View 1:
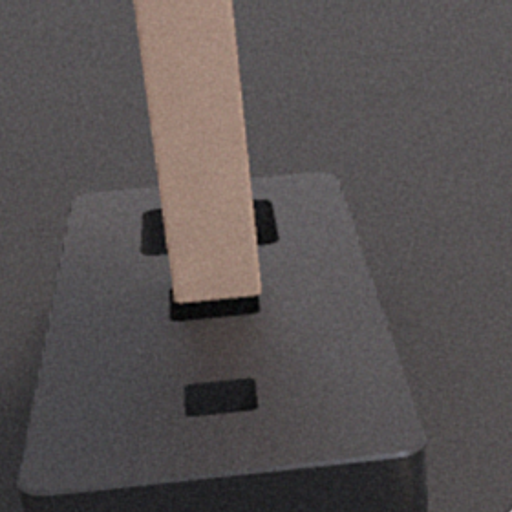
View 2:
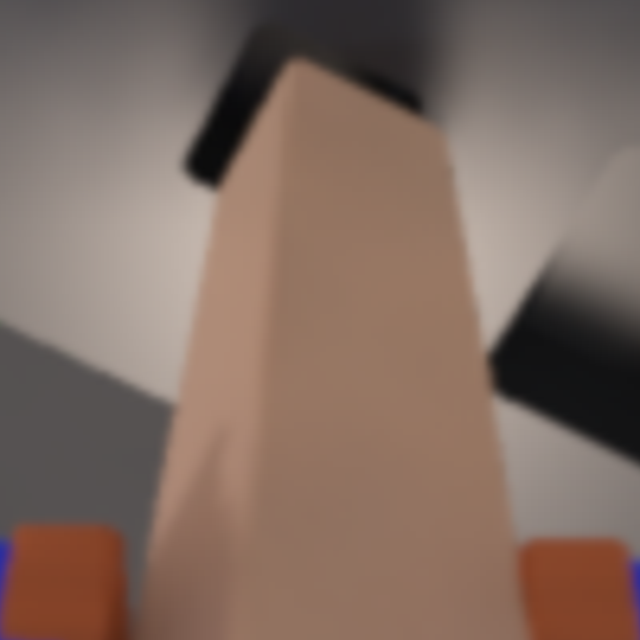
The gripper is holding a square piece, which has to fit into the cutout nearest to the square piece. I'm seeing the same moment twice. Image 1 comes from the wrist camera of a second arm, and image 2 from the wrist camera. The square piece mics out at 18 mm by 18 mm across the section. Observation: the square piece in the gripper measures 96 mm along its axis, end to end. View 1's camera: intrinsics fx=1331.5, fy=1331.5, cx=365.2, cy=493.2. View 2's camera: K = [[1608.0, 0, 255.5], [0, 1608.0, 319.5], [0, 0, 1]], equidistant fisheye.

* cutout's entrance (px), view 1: (213, 300)
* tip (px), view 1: (216, 282)
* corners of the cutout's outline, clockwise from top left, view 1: (168, 287), (256, 278), (261, 313), (168, 322)
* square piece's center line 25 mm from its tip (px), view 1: (203, 167)
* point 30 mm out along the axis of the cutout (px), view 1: (197, 161)
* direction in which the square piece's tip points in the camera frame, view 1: [0.05, 0.85, 0.53]
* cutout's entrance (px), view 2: (301, 137)
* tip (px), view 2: (331, 171)
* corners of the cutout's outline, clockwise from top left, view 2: (260, 13), (430, 100), (340, 254), (175, 173)
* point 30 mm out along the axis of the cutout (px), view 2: (293, 257)
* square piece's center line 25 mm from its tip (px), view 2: (329, 274)
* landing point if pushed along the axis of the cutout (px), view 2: (331, 163)
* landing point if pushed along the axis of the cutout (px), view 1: (218, 292)
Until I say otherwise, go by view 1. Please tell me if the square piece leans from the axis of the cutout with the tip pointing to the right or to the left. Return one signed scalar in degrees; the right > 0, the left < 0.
0
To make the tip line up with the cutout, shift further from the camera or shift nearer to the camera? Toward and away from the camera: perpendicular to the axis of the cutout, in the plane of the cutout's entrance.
nearer
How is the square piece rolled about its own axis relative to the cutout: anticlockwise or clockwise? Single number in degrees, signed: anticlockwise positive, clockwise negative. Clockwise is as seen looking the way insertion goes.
0
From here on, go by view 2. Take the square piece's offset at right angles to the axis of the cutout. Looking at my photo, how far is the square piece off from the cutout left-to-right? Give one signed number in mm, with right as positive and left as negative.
+3.1 mm
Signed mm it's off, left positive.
-3.1 mm
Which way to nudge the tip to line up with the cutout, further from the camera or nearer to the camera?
nearer
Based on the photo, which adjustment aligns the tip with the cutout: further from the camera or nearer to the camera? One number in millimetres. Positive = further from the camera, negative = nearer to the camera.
-2.6
